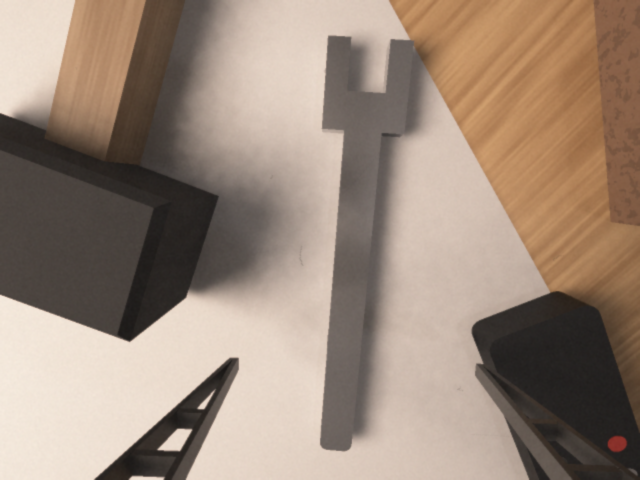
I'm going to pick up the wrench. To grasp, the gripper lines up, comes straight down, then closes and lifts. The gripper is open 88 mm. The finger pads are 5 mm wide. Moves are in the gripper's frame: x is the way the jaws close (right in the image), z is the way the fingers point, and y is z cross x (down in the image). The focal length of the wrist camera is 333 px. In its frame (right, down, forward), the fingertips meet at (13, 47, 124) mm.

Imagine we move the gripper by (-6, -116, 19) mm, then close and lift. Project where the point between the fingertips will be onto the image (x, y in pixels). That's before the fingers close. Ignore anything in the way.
(345, 50)

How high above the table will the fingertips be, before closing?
5 mm

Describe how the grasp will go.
It's held firmly, and lifts cleanly.

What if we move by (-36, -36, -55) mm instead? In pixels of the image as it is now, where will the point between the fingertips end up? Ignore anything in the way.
(194, 345)

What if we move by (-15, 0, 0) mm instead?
(316, 365)
